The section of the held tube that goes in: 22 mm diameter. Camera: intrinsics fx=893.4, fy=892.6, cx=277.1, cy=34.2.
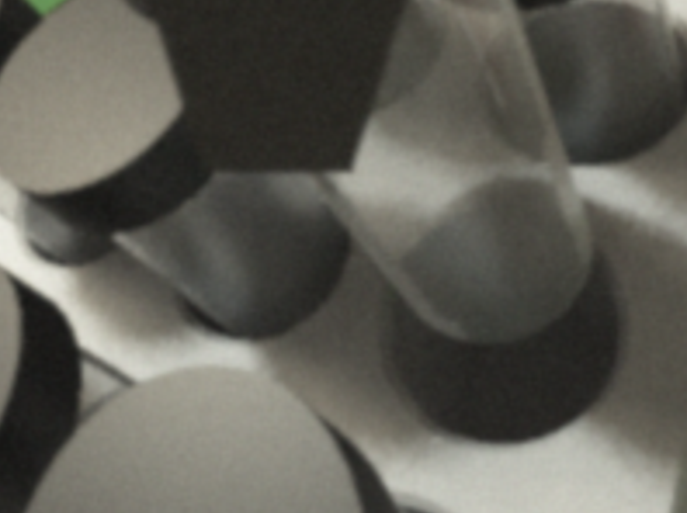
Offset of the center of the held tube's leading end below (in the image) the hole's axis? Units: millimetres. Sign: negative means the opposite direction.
-7
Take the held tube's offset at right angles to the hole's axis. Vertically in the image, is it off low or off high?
High
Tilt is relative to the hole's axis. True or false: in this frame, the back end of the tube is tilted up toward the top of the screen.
False
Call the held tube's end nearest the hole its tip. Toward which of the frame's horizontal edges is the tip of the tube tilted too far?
Toward the top edge
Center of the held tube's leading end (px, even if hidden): (490, 248)
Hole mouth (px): (496, 320)
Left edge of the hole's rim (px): (386, 339)
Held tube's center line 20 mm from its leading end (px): (444, 164)
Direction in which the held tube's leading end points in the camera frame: [0.39, 0.58, 0.72]
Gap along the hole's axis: 2 mm
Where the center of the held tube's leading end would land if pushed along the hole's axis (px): (494, 255)
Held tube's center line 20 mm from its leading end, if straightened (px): (437, 159)
